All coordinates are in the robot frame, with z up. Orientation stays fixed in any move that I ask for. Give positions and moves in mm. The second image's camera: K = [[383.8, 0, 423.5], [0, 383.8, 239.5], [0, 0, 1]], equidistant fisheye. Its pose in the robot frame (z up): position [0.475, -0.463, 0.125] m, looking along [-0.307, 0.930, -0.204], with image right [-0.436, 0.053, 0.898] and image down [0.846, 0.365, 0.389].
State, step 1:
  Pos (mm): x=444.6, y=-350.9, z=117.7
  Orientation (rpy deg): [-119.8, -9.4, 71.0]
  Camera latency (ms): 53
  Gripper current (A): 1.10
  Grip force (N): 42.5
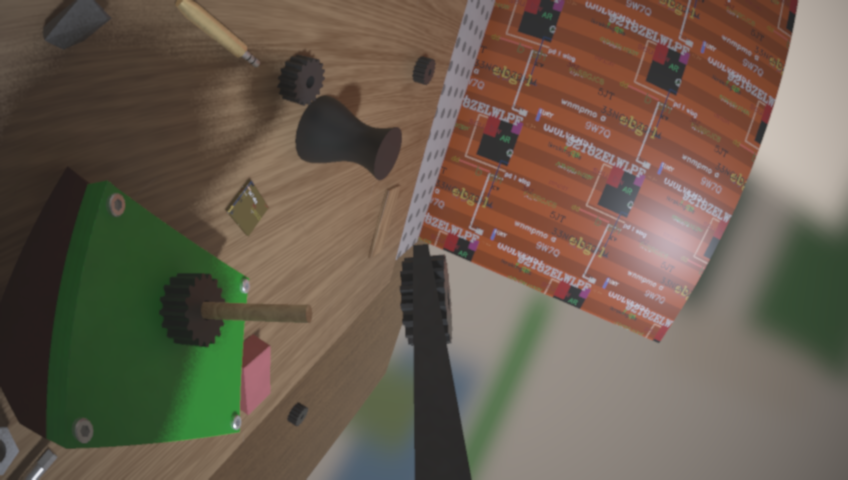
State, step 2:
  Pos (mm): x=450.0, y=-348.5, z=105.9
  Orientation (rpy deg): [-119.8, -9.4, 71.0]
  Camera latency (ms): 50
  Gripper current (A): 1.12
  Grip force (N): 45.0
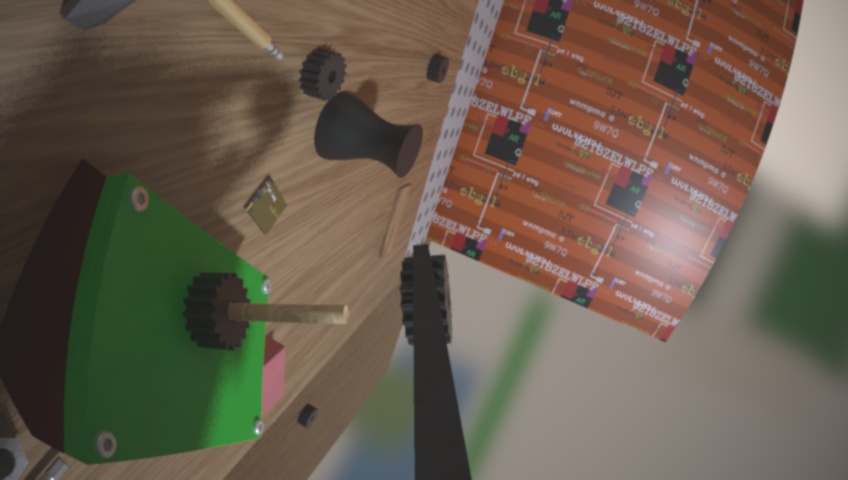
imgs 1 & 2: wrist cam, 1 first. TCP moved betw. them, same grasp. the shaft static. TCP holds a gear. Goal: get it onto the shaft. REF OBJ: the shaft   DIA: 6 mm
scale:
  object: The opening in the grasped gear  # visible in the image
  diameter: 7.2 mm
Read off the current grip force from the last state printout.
45.0 N
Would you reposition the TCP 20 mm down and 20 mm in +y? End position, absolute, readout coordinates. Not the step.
x=450.0, y=-328.5, z=85.9
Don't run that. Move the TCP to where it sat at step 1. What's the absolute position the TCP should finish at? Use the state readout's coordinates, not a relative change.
x=444.6, y=-350.9, z=117.7
